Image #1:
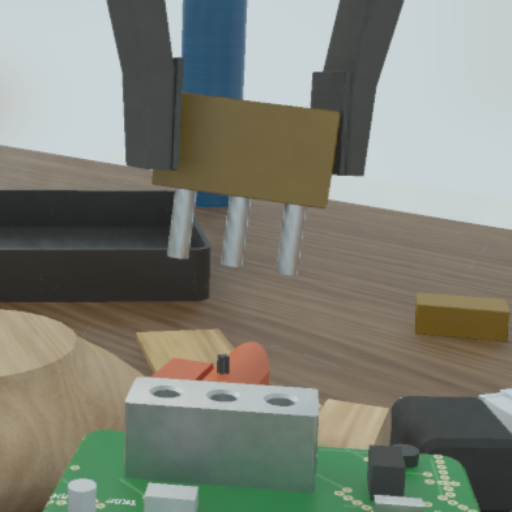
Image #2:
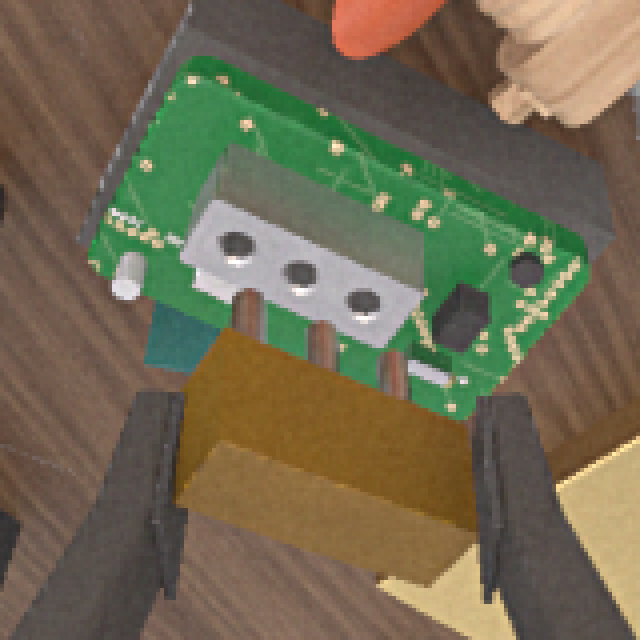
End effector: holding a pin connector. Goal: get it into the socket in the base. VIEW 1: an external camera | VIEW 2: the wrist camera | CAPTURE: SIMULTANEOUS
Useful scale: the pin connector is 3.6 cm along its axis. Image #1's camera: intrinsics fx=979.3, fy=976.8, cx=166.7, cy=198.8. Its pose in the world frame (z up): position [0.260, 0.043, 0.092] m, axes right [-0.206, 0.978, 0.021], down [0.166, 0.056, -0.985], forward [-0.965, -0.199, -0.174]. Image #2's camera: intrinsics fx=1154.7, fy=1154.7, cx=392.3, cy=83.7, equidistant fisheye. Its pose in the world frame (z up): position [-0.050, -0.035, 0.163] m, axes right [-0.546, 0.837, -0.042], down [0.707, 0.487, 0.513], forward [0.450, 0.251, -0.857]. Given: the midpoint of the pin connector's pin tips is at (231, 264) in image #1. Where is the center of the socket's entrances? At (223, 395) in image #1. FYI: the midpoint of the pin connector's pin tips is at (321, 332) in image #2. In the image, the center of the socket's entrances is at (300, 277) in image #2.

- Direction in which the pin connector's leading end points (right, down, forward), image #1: [-0.12, 0.99, 0.10]
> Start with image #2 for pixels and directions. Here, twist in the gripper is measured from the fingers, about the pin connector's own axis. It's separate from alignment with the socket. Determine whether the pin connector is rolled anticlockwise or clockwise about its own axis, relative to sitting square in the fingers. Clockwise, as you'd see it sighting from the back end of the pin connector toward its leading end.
Clockwise
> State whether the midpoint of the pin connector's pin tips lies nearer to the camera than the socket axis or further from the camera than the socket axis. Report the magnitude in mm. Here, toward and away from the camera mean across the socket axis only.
Nearer, 12.0 mm
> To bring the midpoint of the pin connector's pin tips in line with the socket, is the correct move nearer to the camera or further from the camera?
Further
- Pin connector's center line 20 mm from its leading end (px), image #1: (243, 173)
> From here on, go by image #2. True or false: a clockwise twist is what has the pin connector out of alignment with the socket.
True
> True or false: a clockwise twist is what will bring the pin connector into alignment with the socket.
False
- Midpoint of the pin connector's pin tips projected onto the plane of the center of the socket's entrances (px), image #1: (227, 374)
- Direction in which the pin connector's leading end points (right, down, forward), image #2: [-0.08, -0.48, 0.87]
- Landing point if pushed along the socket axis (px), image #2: (335, 226)
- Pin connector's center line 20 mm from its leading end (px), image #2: (327, 431)
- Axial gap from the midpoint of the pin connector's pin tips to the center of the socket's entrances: 25.1 mm
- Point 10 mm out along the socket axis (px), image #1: (224, 349)
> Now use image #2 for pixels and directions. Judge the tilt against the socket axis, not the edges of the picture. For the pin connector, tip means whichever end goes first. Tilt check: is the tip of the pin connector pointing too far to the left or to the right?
left
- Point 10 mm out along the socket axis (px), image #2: (294, 317)
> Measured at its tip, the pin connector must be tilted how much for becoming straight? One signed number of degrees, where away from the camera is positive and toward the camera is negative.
-3°
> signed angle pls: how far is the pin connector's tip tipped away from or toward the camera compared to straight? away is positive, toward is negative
+3°
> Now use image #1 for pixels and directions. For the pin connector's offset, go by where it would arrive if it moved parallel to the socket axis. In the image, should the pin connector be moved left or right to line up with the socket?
Left
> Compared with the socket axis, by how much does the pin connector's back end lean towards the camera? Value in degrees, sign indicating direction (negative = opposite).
-5
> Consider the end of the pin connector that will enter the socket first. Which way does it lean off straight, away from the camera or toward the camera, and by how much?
Toward the camera, 5°
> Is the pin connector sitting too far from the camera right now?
Yes
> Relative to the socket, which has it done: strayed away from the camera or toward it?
away
